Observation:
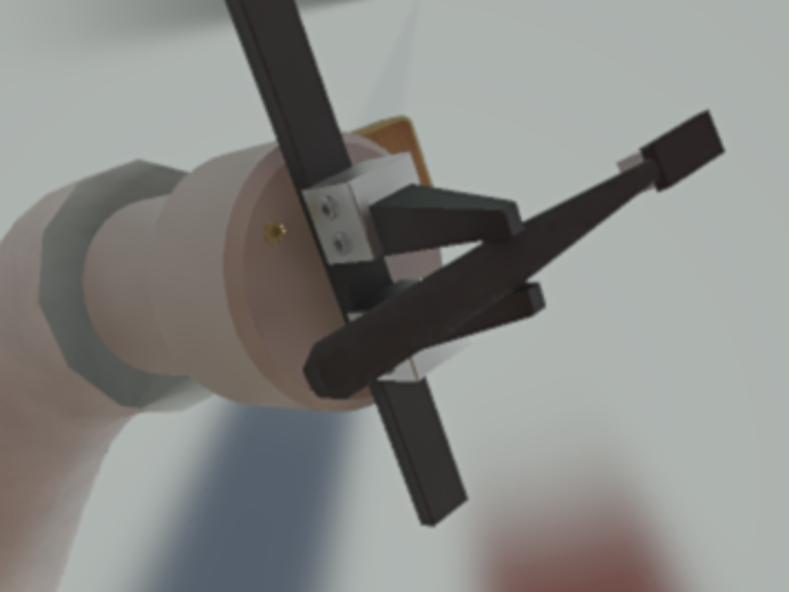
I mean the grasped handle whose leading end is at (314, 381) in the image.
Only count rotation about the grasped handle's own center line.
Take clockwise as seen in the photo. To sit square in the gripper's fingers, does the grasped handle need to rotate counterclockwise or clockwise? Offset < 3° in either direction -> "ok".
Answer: clockwise
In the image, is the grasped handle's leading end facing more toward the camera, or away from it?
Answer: toward
